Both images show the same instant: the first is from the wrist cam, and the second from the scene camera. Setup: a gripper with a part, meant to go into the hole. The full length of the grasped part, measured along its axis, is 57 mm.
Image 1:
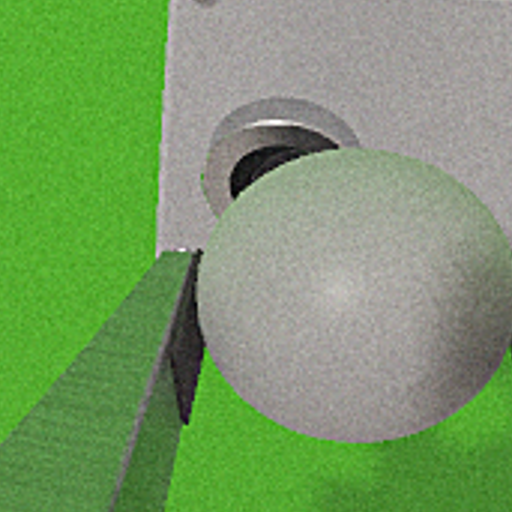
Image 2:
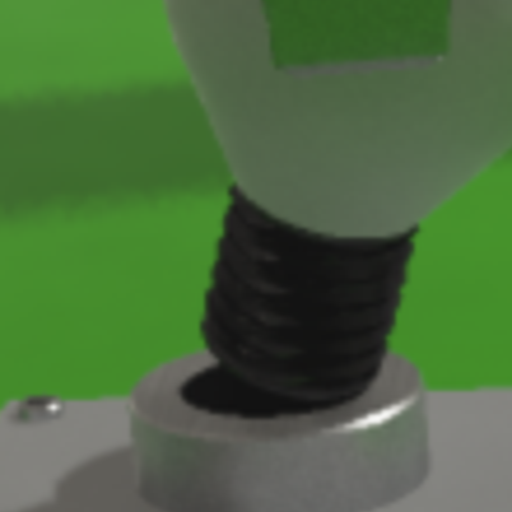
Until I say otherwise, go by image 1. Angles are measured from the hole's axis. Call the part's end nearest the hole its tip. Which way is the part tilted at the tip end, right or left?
Left
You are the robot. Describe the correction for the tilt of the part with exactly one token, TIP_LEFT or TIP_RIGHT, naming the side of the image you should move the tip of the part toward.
TIP_RIGHT
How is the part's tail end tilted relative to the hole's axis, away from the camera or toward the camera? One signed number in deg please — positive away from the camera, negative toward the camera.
-17
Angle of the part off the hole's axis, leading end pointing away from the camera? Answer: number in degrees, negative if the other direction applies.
17
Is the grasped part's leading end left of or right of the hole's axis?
right
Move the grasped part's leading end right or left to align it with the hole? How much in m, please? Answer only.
left, 0.0028 m
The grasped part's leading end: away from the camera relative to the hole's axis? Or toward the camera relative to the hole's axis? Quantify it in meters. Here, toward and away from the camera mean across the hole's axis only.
toward, 0.0020 m
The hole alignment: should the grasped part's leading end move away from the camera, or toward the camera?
away
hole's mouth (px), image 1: (281, 188)
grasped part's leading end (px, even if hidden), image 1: (298, 195)
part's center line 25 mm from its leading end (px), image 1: (332, 253)
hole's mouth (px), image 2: (275, 384)
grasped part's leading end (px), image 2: (290, 349)
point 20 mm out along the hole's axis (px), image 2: (257, 171)
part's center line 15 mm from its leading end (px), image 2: (324, 205)
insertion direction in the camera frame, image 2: [0.10, 0.98, 0.18]
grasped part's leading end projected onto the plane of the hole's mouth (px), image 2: (294, 394)
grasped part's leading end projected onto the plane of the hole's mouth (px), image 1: (300, 180)
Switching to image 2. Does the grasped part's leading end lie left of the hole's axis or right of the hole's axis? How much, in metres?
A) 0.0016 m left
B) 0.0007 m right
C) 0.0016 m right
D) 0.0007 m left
C
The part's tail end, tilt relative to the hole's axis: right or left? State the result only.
right
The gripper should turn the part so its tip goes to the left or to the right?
So the tip goes to the right.
